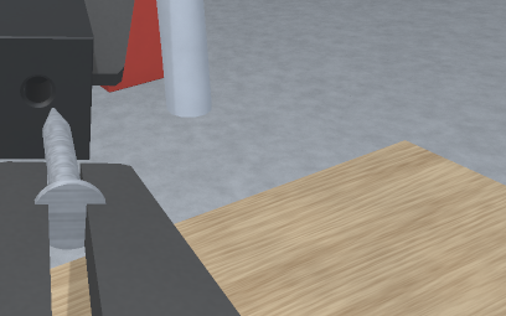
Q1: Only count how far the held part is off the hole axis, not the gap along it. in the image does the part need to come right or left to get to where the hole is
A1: left

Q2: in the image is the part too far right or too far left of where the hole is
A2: too far right

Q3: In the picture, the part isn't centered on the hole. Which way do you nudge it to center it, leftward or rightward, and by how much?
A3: Leftward, 2.5 mm

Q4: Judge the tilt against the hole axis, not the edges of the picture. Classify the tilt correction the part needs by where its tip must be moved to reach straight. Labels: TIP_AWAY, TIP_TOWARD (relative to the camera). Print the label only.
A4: TIP_AWAY

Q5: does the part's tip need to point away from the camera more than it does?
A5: yes

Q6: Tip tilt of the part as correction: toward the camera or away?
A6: As correction, the tip should be tilted 3° away from the camera.

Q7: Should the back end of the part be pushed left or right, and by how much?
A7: Left, 3°

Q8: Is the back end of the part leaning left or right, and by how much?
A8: Right, 3°

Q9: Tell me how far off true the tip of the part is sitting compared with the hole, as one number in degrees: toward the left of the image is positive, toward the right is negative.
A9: 3°
